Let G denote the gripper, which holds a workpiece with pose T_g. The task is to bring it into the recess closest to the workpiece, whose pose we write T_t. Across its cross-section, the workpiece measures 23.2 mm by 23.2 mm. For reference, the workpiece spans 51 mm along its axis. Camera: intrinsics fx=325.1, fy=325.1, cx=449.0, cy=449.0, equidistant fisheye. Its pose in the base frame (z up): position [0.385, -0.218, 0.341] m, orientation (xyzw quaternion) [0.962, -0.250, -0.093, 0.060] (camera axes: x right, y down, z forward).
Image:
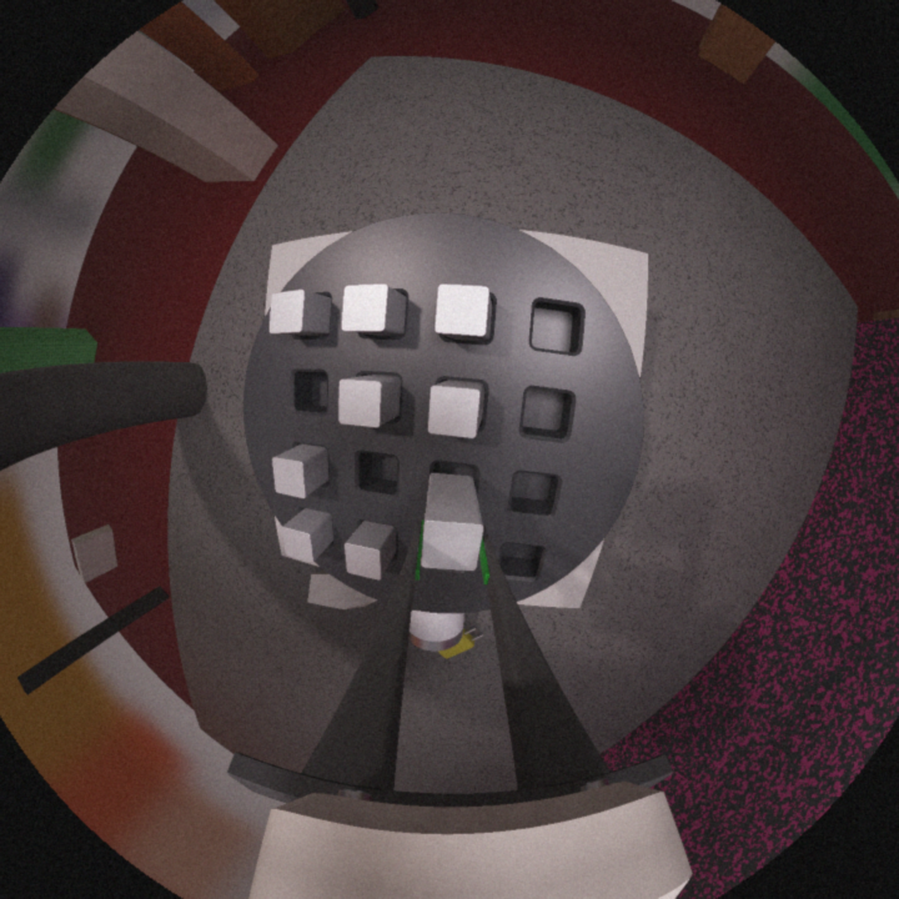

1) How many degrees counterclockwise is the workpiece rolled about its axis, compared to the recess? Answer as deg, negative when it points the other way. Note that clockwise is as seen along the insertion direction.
-1

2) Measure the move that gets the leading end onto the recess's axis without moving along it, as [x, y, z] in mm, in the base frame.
[-0.9, -1.0, -0.1]

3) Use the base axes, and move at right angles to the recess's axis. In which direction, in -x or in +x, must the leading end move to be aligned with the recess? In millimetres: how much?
-x, 0.9 mm

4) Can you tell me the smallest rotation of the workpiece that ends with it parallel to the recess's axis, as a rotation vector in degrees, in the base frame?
[-6, -8, -1]

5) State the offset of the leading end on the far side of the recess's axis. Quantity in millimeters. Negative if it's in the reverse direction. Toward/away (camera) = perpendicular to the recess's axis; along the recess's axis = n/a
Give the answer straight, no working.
-1.3

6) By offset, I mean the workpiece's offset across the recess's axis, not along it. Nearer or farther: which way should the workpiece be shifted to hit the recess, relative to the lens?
Farther

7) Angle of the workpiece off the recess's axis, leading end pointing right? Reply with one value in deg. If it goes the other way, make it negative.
-10

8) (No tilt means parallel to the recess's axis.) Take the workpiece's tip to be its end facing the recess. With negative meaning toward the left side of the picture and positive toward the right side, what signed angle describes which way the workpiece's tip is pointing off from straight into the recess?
-10°

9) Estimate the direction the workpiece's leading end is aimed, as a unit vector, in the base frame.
[-0.07, 0.20, -0.98]
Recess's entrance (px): (453, 485)
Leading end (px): (449, 494)
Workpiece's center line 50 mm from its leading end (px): (451, 546)
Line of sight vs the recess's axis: 24°
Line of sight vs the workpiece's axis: 25°
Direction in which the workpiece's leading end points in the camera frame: [-0.01, -0.30, 0.95]
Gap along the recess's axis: 15.1 mm
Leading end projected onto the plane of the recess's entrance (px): (453, 483)
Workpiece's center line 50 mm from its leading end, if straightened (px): (430, 542)
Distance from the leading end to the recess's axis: 1.3 mm
